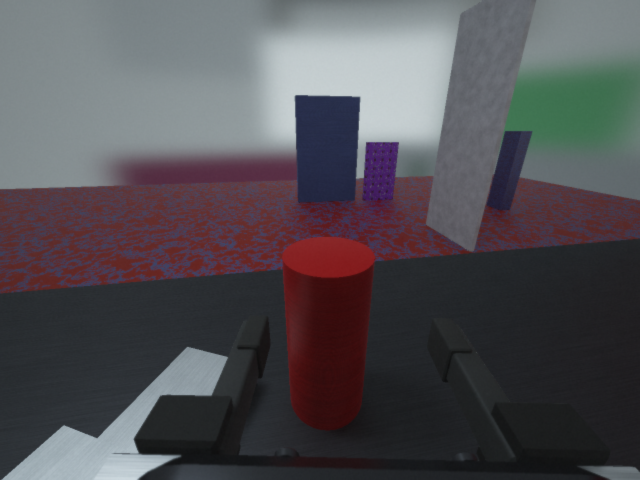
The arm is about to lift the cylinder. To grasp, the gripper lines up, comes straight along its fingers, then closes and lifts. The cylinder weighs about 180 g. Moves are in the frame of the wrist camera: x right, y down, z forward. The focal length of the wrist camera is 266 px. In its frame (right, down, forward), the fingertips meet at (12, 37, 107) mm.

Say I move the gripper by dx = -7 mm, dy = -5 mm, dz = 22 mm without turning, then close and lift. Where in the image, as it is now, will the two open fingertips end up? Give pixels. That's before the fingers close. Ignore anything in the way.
(264, 304) and (396, 305)

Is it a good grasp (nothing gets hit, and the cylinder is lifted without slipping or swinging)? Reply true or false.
false
